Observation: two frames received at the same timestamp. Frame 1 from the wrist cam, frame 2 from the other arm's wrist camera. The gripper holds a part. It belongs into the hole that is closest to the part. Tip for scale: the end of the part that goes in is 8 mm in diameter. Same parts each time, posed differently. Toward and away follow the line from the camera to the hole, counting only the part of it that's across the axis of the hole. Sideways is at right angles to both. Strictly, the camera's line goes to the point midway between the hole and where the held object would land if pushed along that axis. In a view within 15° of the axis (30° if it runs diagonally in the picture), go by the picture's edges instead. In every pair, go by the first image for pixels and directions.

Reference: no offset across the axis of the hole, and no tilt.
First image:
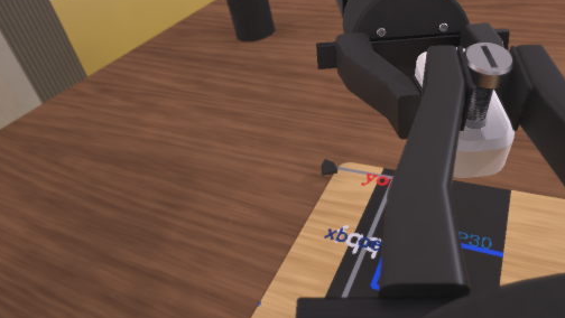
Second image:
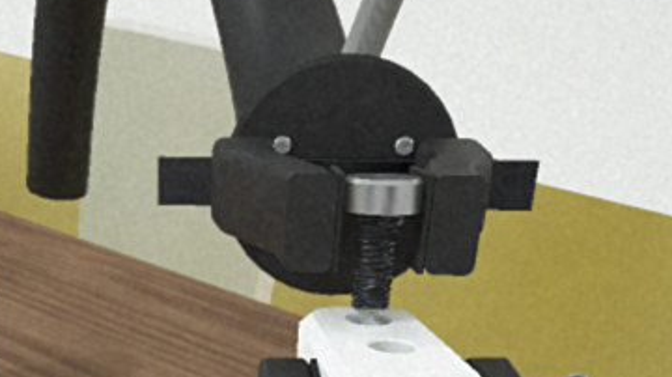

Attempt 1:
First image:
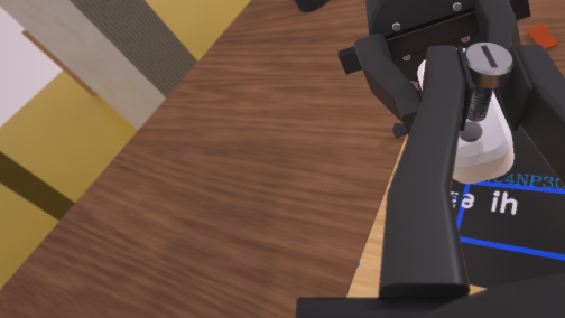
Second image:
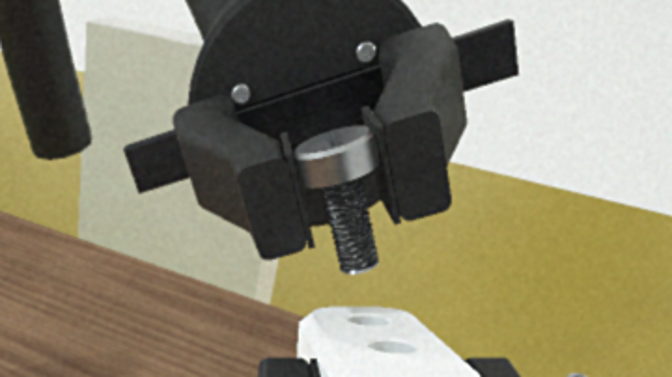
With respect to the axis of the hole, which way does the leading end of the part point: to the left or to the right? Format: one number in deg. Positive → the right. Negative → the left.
-17
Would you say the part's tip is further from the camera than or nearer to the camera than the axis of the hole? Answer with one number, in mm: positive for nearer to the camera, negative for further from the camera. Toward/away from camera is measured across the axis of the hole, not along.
-0.2
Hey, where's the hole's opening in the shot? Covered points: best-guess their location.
(470, 131)
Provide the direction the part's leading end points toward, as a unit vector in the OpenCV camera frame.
[0.01, 0.75, 0.66]

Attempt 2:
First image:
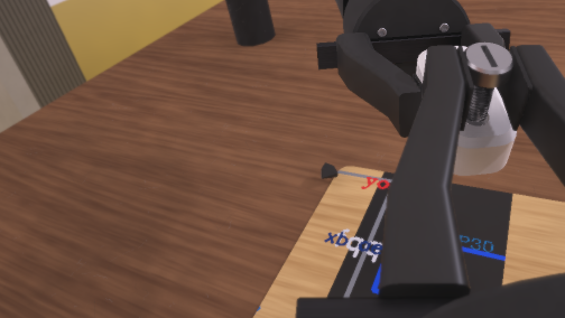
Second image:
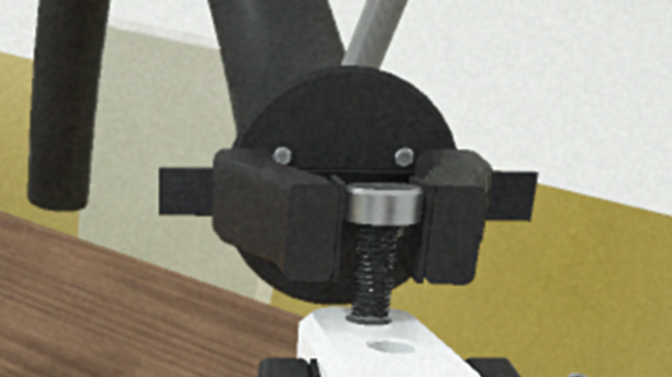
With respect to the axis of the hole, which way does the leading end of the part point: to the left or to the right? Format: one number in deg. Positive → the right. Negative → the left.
0
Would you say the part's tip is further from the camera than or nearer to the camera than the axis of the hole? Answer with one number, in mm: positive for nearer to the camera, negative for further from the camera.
0.1
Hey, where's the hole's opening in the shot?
(475, 115)
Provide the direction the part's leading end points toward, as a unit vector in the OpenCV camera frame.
[0.02, 0.76, 0.65]

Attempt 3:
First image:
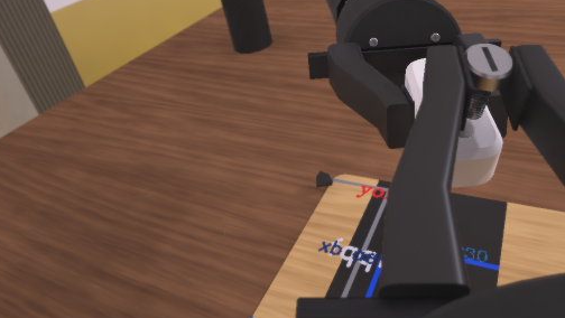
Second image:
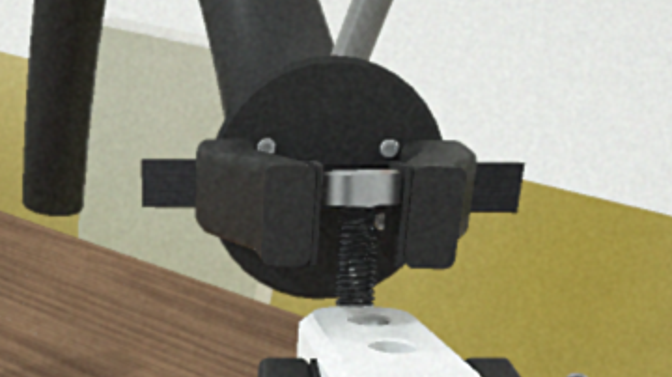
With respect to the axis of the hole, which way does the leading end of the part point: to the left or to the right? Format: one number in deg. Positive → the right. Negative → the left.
-4
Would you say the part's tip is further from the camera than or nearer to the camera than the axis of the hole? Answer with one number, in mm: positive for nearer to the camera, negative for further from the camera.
-5.0
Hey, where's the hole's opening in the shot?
(461, 127)
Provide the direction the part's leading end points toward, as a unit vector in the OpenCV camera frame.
[-0.03, 0.69, 0.72]

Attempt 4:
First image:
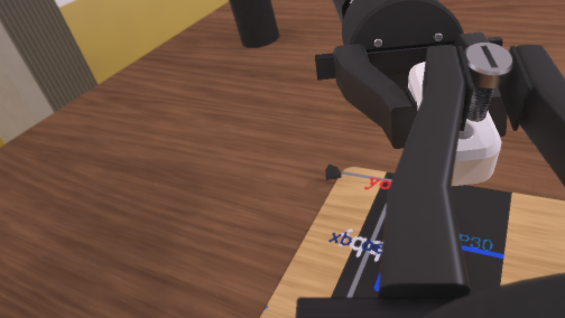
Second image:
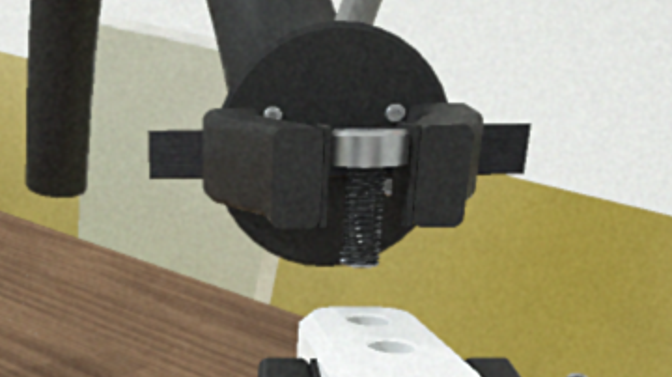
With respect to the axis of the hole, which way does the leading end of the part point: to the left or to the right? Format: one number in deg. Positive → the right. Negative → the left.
-1
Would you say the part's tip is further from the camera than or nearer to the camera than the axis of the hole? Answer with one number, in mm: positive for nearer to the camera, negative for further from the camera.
1.4
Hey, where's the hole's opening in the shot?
(461, 129)
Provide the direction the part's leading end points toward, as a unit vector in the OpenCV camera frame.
[0.01, 0.75, 0.66]
